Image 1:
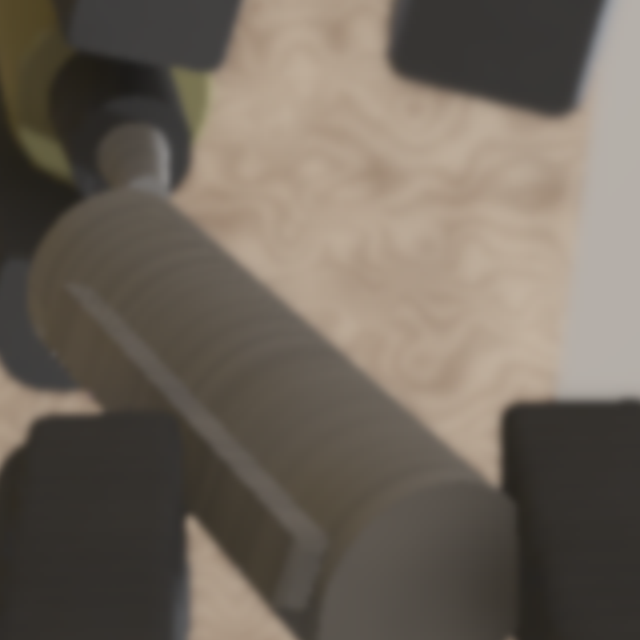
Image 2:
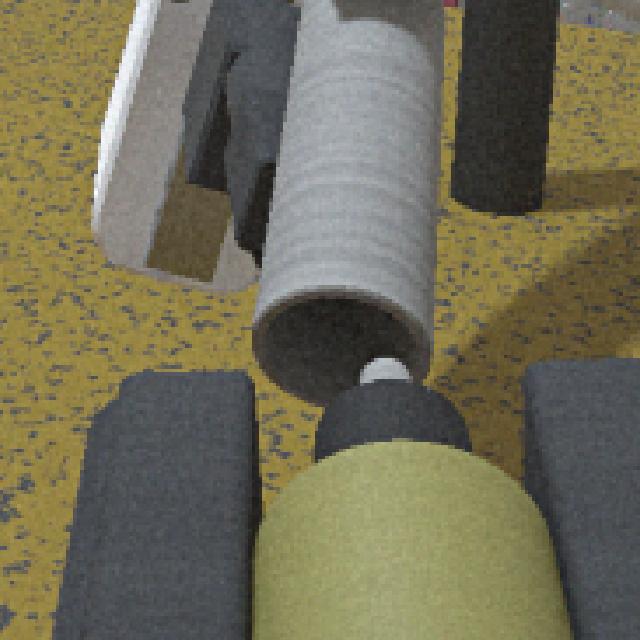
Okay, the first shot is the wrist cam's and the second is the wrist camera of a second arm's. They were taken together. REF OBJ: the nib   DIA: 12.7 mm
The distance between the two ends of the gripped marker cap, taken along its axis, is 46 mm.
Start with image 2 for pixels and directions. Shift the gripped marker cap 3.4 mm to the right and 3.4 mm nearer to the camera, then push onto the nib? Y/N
No. Tilt the gripped marker cap's rear end 6.9 deg to the left and 14.3 deg further from the camera, pivoting on its leading end. Then make that move, and guide it straight on.
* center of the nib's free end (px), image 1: (147, 196)
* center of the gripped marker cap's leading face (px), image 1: (113, 276)
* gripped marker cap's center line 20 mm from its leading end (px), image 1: (226, 391)
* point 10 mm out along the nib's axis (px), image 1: (167, 253)
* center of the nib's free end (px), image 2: (385, 379)
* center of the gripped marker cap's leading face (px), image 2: (340, 352)
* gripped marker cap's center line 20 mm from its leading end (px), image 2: (356, 186)
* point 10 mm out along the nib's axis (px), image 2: (378, 307)
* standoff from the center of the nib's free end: 8.9 mm
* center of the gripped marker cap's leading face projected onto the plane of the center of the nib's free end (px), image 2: (344, 418)
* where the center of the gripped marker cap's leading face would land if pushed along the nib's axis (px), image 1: (98, 224)

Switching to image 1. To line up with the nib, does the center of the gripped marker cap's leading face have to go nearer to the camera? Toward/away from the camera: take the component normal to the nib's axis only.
yes
